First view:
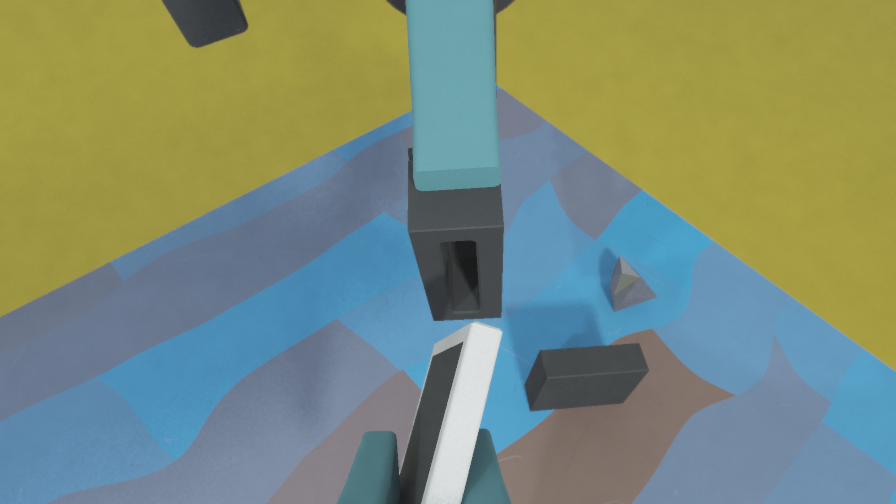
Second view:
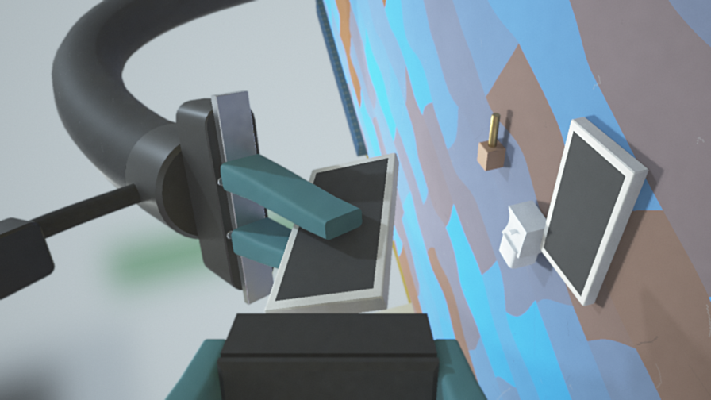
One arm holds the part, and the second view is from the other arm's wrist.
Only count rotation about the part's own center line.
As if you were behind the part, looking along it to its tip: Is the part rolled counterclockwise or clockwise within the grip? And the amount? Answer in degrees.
clockwise, 13°
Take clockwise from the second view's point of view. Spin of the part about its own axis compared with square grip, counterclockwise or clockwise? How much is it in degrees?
counterclockwise, 13°
